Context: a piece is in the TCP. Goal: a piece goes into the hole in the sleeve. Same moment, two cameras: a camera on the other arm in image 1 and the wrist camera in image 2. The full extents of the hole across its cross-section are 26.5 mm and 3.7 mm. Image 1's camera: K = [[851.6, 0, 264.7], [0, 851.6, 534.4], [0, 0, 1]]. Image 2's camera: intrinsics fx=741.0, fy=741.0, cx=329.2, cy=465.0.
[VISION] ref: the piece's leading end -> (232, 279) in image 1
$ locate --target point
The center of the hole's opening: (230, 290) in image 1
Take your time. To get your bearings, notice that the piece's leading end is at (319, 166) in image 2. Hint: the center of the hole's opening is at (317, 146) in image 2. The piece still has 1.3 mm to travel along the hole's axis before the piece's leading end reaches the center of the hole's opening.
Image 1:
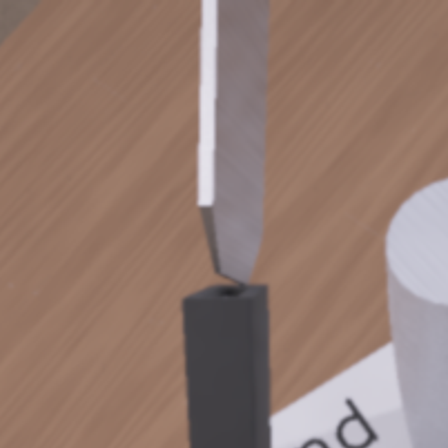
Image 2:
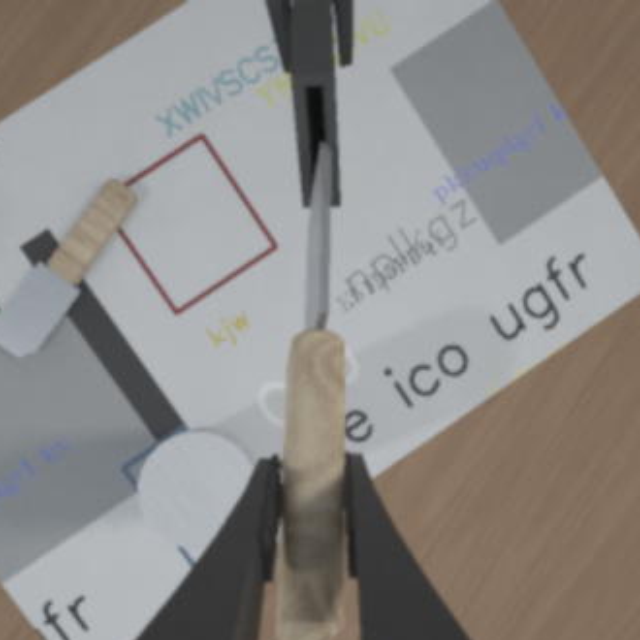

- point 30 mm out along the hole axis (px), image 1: (222, 56)
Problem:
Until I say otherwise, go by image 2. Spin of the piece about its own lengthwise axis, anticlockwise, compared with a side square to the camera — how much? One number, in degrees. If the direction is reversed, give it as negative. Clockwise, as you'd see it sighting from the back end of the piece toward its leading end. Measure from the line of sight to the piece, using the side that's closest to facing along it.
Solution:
-7
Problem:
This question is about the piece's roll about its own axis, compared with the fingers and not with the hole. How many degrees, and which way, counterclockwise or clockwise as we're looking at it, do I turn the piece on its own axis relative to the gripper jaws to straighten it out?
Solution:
11 degrees counterclockwise
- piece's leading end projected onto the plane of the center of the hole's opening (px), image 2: (319, 162)
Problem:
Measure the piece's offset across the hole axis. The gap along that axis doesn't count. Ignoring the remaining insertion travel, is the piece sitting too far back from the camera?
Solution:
Yes.
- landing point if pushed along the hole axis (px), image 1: (232, 288)
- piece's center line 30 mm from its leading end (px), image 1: (237, 62)
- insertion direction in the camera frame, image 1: [0.02, 0.94, 0.33]
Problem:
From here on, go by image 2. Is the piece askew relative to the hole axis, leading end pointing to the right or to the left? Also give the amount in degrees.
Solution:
right, 2 deg
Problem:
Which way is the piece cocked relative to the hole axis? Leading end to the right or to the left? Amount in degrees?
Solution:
right, 2 deg
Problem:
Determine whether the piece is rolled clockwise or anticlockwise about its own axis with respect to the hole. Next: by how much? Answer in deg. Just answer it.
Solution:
clockwise, 12 deg
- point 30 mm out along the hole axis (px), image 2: (319, 238)
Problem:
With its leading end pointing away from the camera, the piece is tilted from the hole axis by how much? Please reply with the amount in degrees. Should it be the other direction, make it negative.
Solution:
-10
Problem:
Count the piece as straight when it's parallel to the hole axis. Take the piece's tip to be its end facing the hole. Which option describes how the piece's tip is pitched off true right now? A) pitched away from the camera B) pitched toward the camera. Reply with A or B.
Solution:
B
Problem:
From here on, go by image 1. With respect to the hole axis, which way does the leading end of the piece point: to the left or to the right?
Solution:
left
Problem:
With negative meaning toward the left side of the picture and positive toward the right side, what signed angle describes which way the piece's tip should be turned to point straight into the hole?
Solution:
+3°
